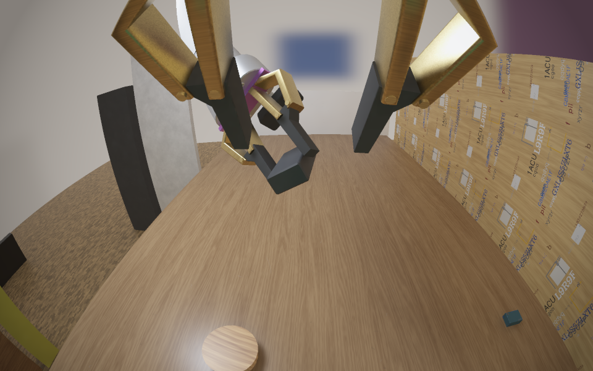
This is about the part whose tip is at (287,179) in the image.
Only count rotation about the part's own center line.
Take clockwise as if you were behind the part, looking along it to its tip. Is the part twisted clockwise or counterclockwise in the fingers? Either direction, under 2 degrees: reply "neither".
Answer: counterclockwise
